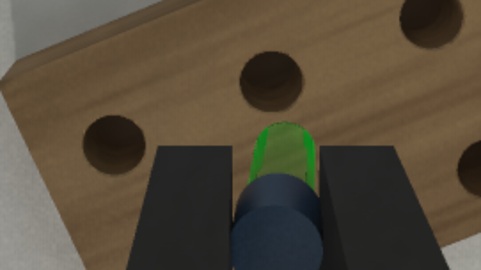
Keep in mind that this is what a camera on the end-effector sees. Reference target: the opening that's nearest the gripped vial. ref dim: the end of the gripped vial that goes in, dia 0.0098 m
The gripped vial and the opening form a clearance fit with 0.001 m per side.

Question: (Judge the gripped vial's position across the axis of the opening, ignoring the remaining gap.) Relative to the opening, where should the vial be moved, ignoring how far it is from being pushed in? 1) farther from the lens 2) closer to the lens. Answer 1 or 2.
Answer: 2

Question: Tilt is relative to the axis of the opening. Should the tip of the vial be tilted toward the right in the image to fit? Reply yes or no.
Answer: no

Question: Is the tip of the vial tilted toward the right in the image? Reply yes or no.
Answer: yes
